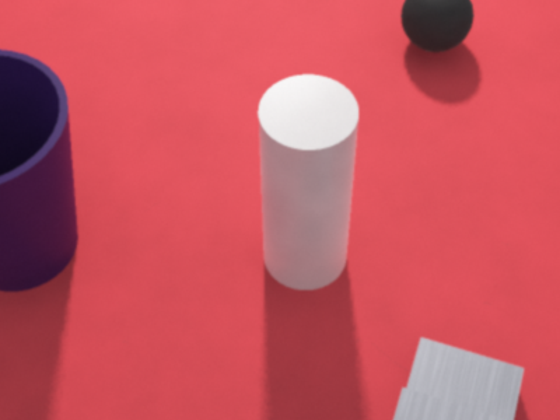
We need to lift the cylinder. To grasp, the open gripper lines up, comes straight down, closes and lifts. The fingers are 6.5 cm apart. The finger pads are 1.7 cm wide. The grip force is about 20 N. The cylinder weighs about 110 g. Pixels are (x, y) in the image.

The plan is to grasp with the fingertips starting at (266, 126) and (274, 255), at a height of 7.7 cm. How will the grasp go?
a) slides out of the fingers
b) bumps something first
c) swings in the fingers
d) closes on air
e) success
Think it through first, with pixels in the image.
Way in: a finger hits the cylinder at (287, 83).
Answer: b
